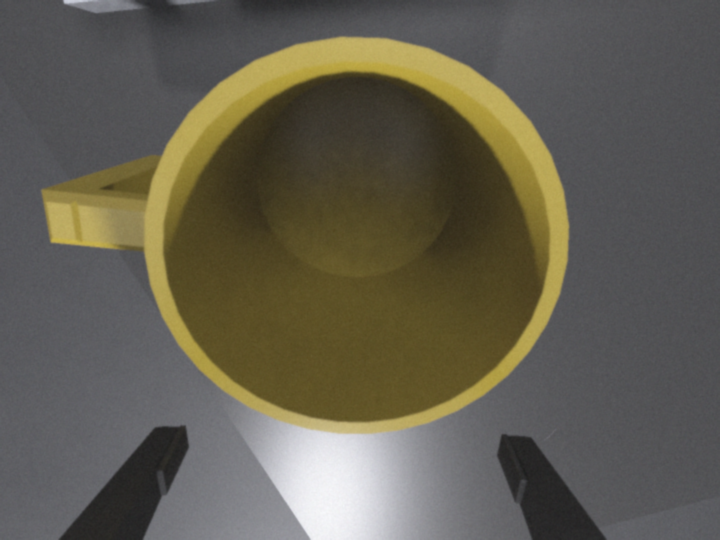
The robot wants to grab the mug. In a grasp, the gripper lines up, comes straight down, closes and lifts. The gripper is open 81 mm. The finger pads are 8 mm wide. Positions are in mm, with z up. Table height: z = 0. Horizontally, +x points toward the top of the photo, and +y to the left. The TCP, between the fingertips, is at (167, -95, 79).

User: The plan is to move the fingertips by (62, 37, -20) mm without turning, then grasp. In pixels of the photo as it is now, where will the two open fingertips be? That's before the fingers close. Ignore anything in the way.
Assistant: (27, 181) and (358, 194)

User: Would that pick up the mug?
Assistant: Yes.
